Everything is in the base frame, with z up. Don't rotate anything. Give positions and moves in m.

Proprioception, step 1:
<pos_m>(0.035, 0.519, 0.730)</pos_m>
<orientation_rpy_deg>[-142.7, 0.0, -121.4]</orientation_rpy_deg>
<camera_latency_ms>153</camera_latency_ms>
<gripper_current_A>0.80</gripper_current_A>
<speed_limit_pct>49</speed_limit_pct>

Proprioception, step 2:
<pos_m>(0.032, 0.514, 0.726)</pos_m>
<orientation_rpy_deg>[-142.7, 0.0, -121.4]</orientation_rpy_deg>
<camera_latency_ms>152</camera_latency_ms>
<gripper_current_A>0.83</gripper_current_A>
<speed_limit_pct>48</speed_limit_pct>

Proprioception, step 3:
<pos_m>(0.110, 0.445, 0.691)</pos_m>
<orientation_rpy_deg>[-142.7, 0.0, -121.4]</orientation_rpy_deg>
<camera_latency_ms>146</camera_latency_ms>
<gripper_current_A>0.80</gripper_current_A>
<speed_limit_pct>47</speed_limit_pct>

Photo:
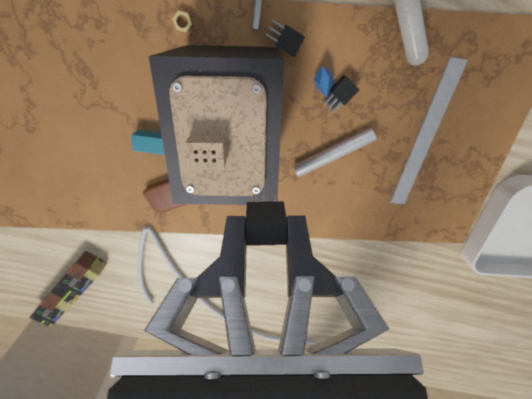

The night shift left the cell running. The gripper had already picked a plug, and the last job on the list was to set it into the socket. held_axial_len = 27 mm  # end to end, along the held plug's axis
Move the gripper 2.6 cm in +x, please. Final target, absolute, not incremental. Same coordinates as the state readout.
(0.136, 0.445, 0.691)
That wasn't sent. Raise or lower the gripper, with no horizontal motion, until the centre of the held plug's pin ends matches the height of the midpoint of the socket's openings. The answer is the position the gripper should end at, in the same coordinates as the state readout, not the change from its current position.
(0.110, 0.445, 0.653)
